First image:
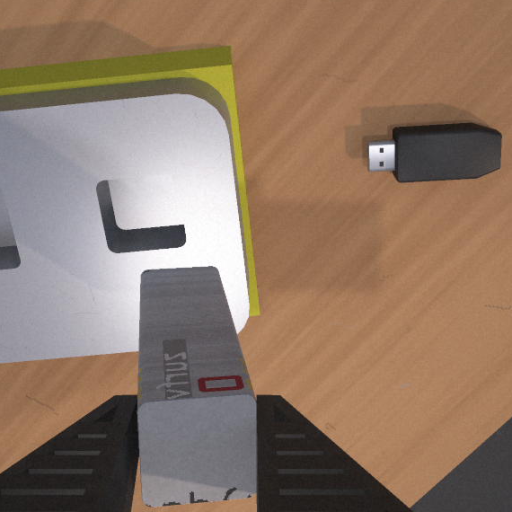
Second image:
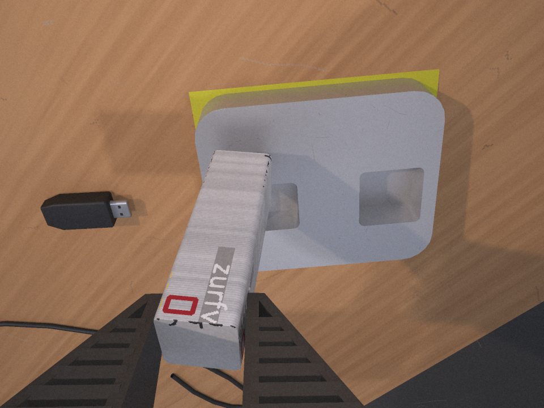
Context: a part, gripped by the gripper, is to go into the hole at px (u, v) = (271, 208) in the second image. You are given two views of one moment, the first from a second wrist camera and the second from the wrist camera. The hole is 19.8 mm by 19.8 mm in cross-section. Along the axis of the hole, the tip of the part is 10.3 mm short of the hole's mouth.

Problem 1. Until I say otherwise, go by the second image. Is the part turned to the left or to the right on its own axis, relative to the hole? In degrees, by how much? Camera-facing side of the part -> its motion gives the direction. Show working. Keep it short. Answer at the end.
Across its leading end, its midline runs from [215, 173] to [271, 177]
Matched to the hole, that would run from [215, 175] to [271, 174]
So it's rolled about 6° to the right
=> 6 deg right

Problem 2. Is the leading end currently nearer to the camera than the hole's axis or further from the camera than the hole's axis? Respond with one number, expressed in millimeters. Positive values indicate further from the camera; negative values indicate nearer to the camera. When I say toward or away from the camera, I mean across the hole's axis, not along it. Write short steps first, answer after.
The second image: leading end at [243, 175], hole at [271, 208]
The first image: leading end at [181, 304], hole at [141, 214]
Let g be the gap along the axis, d the offset away from the second image's camera, and s the offset to the right in the second image
s ≈ -9.9 mm
In the second image it looks -11.1 mm out along the axis: 0.53 g + 0.85 d + 0.05 s = -11.1
In the first image it looks 18.0 mm out along the axis: 0.44 g - 0.85 d + 0.28 s = 18.0
Solving: g = 10.5 mm, d = -19.0 mm
=> -19.0

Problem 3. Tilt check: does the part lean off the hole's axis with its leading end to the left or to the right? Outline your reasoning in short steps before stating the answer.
Leading end at [243, 175]
50 mm back along its center line: [211, 299]
If it were straight, that would be at [236, 274]
The difference has a component of 26.9 px to the left
At about 4.17 px/mm, that's 26.9 / 4.17 = 6.5 mm
Its rear end leans asin(6.5 / 50) = 7° that way, so its leading end points to the right
=> Right

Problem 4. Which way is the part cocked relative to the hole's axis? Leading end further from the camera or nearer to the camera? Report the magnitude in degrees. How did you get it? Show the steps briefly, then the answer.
If it were straight, the part would be seen about 28° from end-on
It's seen about 39° from end-on
Its rear end leans 39 - 28 = 11° further from the camera, so its leading end points nearer to the camera
=> 11 deg nearer

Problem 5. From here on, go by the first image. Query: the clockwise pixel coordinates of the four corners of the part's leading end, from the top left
[140, 269], [218, 265], [220, 337], [143, 343]

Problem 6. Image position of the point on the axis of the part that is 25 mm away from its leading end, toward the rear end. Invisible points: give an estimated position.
[186, 348]

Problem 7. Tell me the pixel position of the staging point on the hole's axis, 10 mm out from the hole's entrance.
[136, 232]

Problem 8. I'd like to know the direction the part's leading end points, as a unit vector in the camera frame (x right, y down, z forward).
[-0.13, -0.22, 0.97]

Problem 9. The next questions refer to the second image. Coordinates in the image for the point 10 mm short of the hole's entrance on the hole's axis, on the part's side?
[272, 223]

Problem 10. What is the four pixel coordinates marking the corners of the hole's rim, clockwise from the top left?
[241, 187], [296, 182], [300, 228], [248, 232]

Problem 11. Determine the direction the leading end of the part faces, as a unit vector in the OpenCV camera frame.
[0.11, -0.66, 0.74]

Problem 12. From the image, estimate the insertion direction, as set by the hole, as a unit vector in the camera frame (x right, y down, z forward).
[-0.03, -0.52, 0.85]

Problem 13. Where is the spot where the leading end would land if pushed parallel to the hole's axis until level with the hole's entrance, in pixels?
[244, 161]

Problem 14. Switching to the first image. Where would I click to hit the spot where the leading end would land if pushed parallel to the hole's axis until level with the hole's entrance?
[184, 282]
